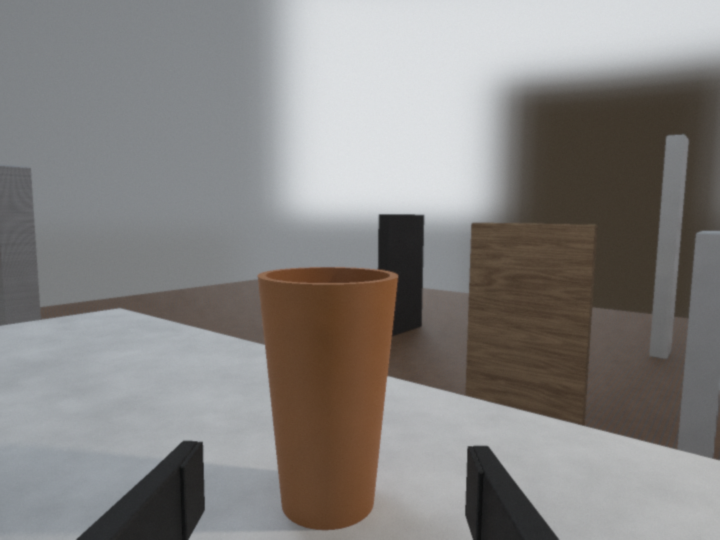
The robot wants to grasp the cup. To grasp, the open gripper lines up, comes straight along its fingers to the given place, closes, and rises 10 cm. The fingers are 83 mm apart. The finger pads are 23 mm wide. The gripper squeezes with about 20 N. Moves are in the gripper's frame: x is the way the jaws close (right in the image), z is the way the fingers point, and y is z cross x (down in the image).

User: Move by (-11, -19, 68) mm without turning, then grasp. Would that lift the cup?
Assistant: Yes.
